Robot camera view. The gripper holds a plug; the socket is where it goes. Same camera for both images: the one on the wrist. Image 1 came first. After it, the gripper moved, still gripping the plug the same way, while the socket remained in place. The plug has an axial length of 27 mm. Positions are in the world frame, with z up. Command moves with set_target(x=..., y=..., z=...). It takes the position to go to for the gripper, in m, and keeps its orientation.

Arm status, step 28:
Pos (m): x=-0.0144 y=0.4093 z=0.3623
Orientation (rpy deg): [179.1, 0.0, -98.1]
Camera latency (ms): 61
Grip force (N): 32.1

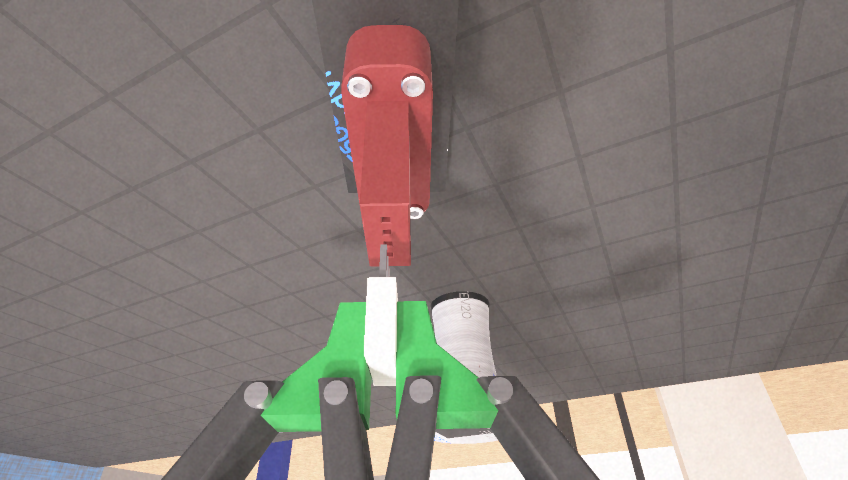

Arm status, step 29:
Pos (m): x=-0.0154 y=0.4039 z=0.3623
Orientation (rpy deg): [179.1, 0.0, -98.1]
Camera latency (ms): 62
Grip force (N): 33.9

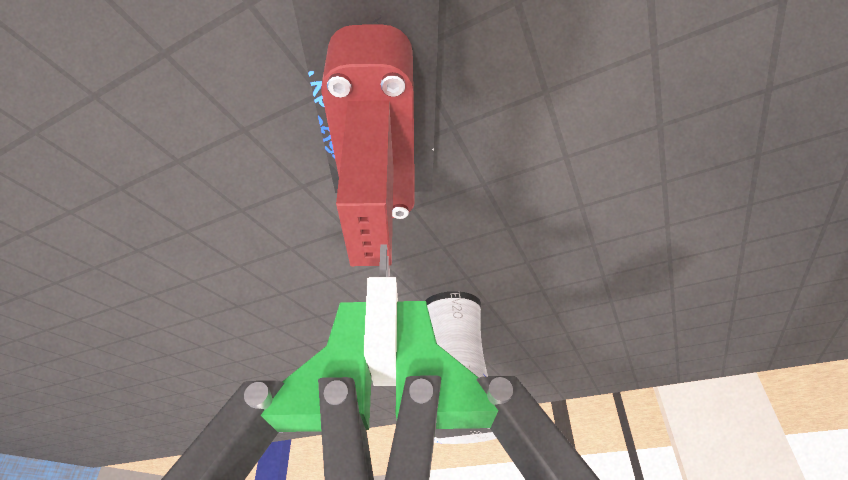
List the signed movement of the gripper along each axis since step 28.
x=-0.0010 y=-0.0054 z=0.0000
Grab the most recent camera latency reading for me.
62 ms
